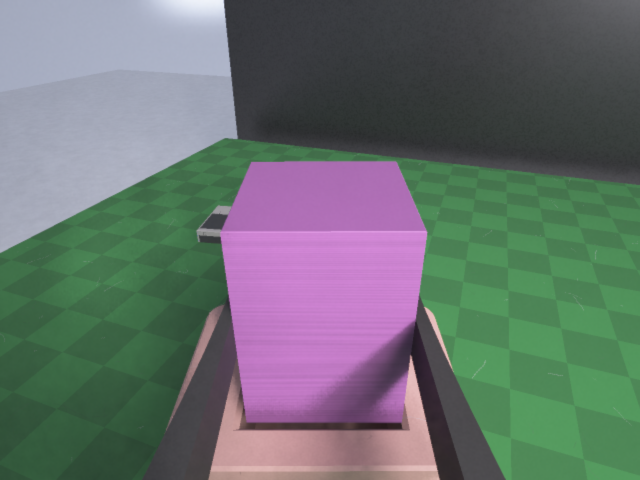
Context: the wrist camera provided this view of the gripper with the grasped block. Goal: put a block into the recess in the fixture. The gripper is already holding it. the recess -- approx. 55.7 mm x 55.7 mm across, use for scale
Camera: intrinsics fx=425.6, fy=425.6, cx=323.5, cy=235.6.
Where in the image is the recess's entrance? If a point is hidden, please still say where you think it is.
(321, 363)
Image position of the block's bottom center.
(324, 364)
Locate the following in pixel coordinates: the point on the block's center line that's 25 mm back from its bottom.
(324, 314)
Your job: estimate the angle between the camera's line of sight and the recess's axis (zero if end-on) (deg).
43.9°
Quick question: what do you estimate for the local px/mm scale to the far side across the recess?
1.9
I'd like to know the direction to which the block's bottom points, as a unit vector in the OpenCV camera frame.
[0.00, 0.87, 0.49]
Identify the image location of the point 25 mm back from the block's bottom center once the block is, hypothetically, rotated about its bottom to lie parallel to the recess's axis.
(324, 314)
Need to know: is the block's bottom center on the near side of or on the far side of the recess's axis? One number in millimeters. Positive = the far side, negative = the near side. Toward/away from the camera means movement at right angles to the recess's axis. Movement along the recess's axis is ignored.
-0.8
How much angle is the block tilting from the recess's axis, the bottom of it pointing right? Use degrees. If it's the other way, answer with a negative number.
+0.1
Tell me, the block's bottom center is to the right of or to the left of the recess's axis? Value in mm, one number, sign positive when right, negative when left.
+1.1
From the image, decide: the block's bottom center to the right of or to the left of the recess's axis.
Right
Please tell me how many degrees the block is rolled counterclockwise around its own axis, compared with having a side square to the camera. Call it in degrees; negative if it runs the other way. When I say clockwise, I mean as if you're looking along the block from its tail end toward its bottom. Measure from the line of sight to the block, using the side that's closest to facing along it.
-0.1
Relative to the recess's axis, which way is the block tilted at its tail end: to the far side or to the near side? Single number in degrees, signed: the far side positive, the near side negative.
-0.1
